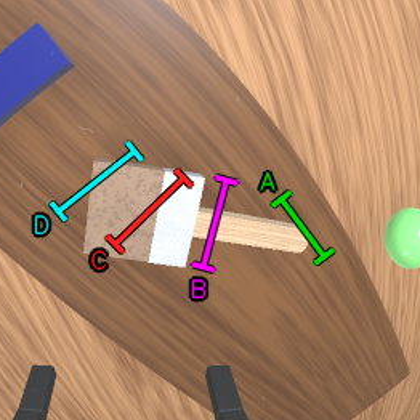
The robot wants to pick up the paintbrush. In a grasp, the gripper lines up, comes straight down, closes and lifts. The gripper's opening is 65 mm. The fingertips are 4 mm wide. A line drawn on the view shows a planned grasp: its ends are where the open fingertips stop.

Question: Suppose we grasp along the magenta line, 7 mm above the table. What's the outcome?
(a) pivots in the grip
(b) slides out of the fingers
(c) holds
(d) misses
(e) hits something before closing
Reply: c
